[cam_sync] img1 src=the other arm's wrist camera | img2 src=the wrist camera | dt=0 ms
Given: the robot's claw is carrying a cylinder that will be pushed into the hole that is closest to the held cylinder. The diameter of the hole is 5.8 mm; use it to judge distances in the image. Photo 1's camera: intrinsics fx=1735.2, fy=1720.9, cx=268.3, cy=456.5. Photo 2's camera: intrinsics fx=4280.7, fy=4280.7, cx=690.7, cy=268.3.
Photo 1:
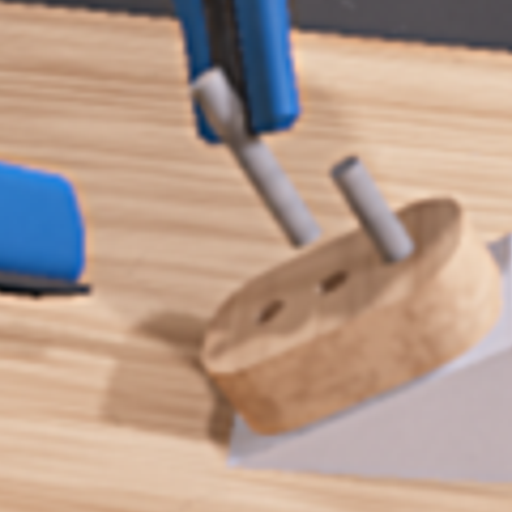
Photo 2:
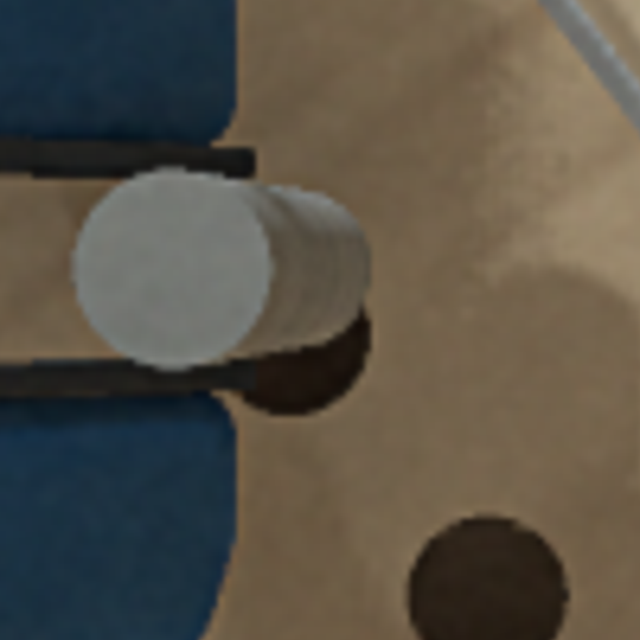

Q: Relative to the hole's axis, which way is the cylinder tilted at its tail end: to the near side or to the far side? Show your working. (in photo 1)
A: If it were straight, the cylinder would be seen about 66° from end-on
It's seen about 72° from end-on
Its tail end leans 72 - 66 = 6° to the far side, so its leading end points to the near side
Answer: far side

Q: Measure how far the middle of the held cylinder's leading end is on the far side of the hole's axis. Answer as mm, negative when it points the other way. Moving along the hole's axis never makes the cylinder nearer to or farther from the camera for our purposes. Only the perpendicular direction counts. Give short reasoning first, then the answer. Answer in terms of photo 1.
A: Leading end at (307, 239), hole at (332, 282)
Gap along the axis ≈ 9.5 mm
Pushed straight in, it lands at (336, 285)
Its miss has a component of 4.7 px to the near side
Scale that way ≈ 2.68 px/mm
Offset = 4.7 / 2.68 = 1.8 mm
Answer: -1.8

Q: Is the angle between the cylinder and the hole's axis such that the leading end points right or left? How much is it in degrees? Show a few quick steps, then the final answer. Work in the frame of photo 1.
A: Leading end at (307, 239)
20 mm back along its center line: (238, 133)
If it were straight, that would be at (240, 136)
The difference has a component of 0.0 px left
At about 6.66 px/mm, that's 0.0 / 6.66 = 0.0 mm
Its tail end leans asin(0.0 / 20) = 0° that way
Answer: 0°

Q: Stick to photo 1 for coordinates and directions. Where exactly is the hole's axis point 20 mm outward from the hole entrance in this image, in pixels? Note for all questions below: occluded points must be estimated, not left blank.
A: (268, 184)

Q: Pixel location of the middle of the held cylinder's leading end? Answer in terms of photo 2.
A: (293, 268)

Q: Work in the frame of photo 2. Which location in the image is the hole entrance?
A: (290, 336)

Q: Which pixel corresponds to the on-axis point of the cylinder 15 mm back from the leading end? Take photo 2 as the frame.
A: (239, 268)

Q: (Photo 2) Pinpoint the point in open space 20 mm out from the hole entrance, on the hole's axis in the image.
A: (254, 294)

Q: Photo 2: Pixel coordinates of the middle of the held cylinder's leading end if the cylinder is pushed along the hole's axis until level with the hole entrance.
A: (308, 290)
